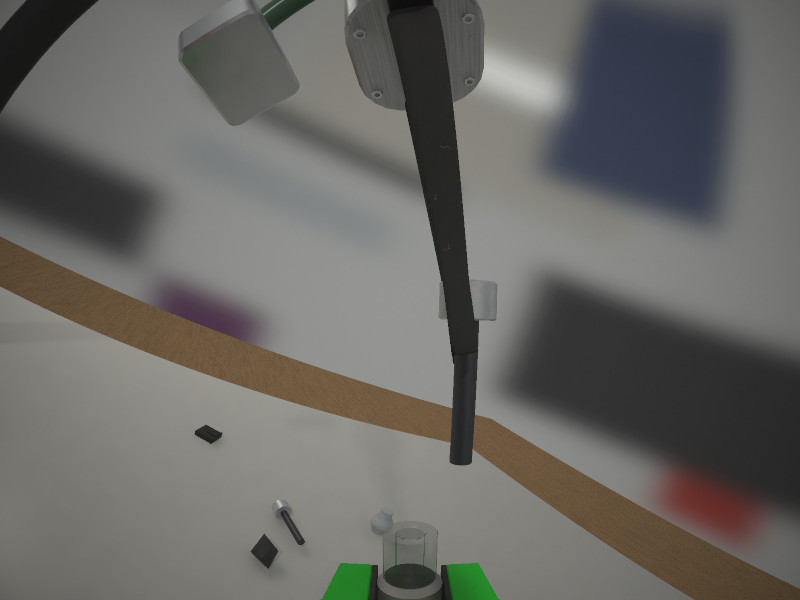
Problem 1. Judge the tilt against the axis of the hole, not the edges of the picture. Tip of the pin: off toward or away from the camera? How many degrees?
Away, 3°

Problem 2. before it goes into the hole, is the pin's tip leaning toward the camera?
no

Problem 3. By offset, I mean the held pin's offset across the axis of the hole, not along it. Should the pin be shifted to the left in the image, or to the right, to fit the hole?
It should be shifted to the left.

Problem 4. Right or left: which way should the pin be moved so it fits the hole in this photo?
left

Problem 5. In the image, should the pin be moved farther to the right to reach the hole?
No

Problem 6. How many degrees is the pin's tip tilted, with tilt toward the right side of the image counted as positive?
-2°

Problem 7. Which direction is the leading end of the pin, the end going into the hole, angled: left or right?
left

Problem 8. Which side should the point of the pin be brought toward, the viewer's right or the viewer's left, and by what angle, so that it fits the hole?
The viewer's right, 2°

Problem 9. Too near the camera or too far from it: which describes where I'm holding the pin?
Too far from it.
